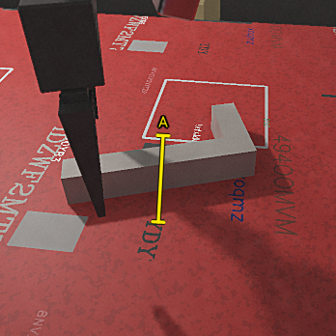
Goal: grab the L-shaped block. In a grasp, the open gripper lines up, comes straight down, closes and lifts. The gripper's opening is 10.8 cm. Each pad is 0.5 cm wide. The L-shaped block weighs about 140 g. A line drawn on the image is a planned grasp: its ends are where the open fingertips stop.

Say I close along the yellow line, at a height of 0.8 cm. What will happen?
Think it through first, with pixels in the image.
Open fingertips: (163, 135) and (158, 222)
Way in: clear.
The fingers overlap it by 2.2 cm from their tips.
Width at the pads: 2.3 cm
Once gripped, the pads press on it about 10° from head-on.
Weight: about 140 g
Center of mass: (180, 158), 2.0 cm horizontally from the middle of where it's gripped
The pads can hold that.
Answer: It's held firmly, and lifts cleanly.
